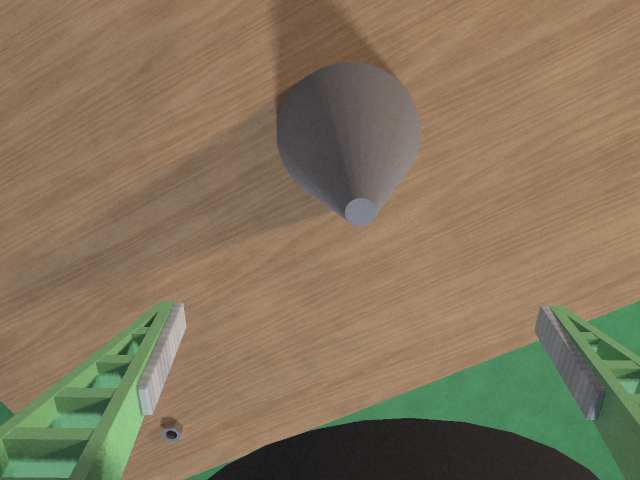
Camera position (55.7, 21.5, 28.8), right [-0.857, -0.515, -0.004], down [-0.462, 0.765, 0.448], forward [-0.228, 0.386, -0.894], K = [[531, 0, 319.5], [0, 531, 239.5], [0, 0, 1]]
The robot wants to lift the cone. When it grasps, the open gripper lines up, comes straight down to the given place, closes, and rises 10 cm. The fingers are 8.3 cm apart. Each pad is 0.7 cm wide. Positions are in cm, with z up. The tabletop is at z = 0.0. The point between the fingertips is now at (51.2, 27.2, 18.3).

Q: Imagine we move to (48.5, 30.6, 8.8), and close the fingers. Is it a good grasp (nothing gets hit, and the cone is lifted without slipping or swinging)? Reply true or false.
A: false

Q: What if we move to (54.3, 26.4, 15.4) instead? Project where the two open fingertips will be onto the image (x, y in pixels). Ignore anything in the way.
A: (114, 178) and (426, 181)

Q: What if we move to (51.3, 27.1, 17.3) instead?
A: (192, 285) and (520, 289)

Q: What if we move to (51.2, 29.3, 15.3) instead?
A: (179, 304) and (453, 307)

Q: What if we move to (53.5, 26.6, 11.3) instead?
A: (179, 153) and (424, 156)
